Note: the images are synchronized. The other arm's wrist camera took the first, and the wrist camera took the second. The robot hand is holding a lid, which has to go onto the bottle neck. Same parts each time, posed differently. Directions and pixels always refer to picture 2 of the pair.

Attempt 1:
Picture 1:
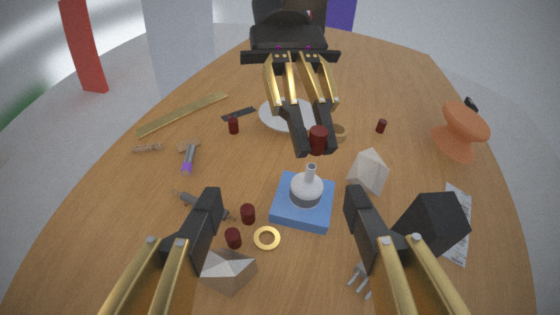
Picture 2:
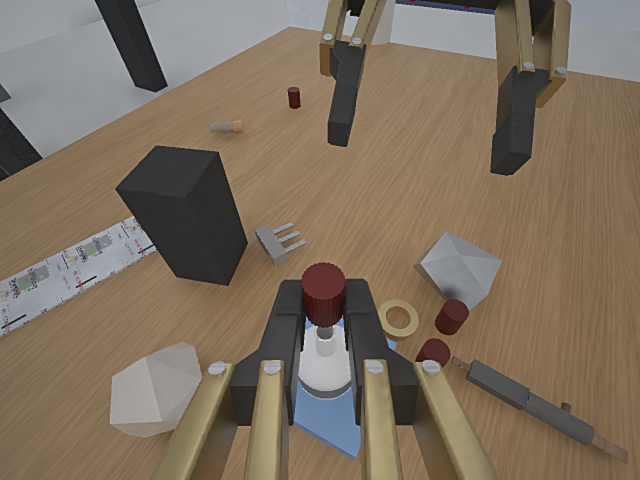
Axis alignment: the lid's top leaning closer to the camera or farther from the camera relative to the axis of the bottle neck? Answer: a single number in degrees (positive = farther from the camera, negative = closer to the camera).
0
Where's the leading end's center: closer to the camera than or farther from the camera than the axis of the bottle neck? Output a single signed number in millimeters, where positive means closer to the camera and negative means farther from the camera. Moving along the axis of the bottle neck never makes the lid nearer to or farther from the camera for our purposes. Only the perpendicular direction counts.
0.0
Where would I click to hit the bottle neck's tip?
(325, 331)
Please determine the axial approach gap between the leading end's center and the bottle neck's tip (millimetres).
21.4 mm

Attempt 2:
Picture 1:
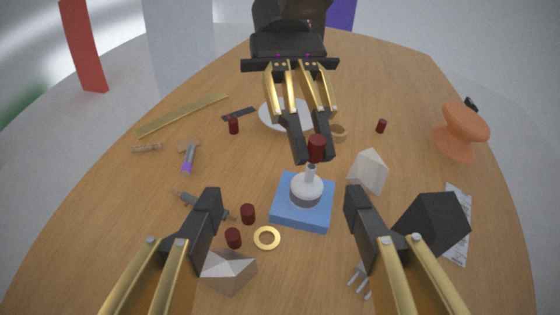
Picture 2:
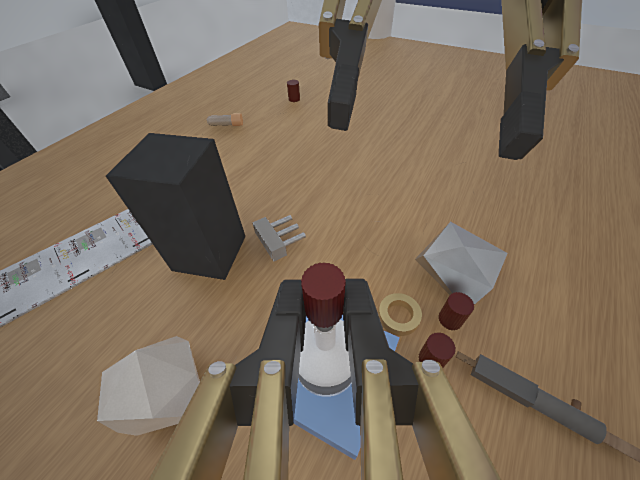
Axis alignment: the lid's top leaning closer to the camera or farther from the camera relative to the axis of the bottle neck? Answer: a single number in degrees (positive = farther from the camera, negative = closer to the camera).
0
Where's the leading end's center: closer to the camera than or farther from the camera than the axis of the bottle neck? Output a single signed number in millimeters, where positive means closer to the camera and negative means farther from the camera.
-0.4
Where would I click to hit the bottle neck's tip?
(324, 323)
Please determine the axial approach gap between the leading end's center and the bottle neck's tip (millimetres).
11.9 mm
